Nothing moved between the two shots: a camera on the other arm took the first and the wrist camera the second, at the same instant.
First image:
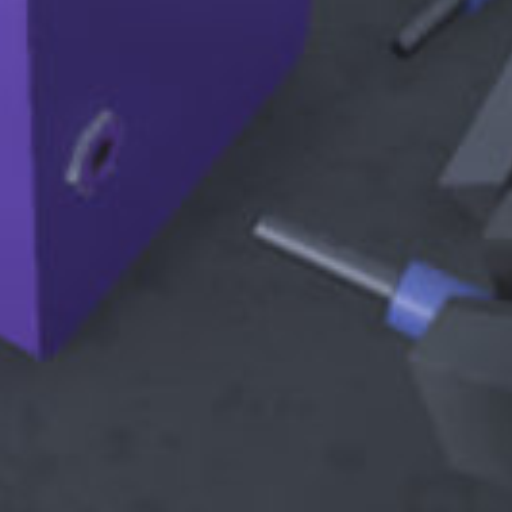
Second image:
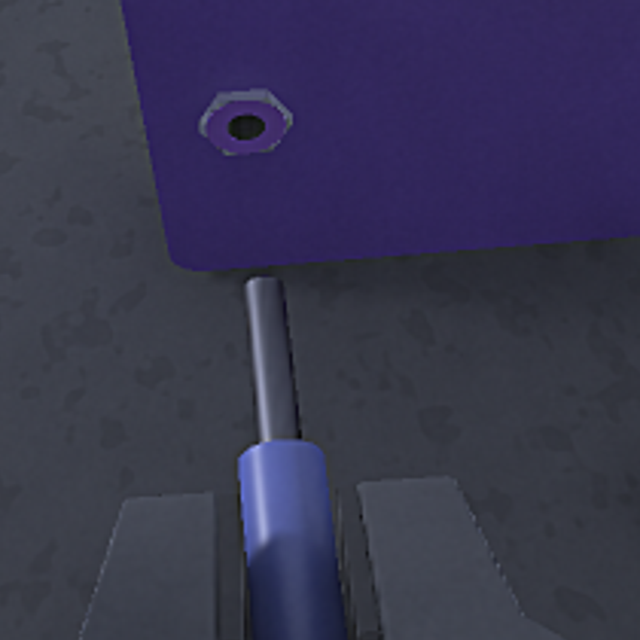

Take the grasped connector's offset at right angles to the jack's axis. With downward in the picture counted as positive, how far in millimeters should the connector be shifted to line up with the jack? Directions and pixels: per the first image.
+0.8 mm
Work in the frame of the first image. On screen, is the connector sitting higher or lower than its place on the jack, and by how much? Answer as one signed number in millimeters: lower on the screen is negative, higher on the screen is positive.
+0.8 mm
